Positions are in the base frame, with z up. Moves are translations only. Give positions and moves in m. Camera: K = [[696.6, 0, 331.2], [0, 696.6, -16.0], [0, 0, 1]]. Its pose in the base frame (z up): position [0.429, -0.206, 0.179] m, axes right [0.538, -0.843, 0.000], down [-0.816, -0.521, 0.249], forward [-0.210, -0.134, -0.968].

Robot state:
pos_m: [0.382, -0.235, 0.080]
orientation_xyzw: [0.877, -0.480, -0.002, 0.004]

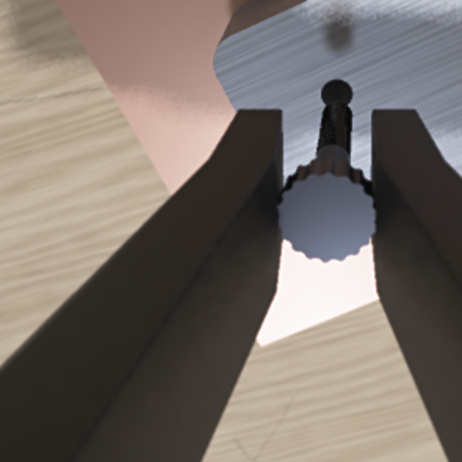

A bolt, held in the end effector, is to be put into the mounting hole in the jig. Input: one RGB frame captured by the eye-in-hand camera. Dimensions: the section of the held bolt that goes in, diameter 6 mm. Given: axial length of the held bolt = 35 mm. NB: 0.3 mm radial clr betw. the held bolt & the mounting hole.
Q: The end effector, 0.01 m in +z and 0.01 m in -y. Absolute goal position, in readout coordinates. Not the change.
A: [0.382, -0.245, 0.090]

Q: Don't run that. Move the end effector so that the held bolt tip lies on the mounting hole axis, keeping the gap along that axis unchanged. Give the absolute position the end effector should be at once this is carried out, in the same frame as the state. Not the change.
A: [0.381, -0.235, 0.080]
